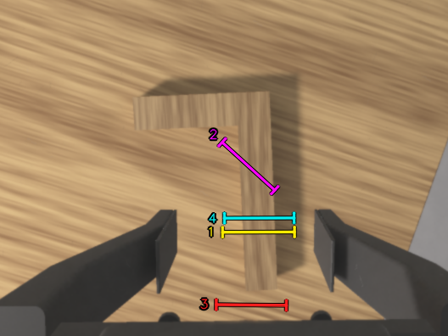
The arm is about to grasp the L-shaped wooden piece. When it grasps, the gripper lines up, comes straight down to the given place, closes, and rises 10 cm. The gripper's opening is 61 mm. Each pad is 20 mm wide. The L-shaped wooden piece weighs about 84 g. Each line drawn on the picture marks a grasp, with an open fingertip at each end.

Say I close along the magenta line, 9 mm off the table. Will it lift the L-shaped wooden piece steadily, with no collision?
No
